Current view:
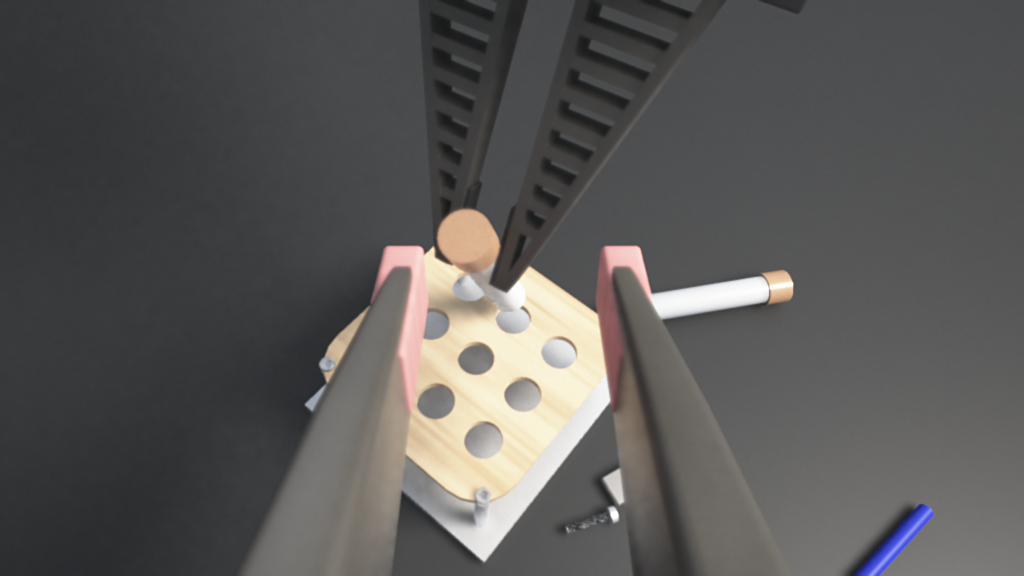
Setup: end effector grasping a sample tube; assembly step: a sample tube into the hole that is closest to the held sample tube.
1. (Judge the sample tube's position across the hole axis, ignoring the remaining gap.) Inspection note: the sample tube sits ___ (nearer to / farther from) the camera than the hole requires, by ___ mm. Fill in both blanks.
Farther from, 3 mm
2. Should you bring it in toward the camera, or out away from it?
In toward the camera
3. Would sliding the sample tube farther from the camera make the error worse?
Yes
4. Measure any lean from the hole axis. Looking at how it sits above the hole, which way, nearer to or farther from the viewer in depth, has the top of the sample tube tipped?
Toward the viewer
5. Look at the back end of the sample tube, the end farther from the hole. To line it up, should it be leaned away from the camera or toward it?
Away
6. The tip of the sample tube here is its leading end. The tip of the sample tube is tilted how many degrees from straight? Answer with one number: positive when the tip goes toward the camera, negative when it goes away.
-20°
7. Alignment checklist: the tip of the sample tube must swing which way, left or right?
left
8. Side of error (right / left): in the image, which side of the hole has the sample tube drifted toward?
Left
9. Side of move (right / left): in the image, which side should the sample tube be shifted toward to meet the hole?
Right
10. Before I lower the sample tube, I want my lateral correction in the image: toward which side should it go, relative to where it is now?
The right.
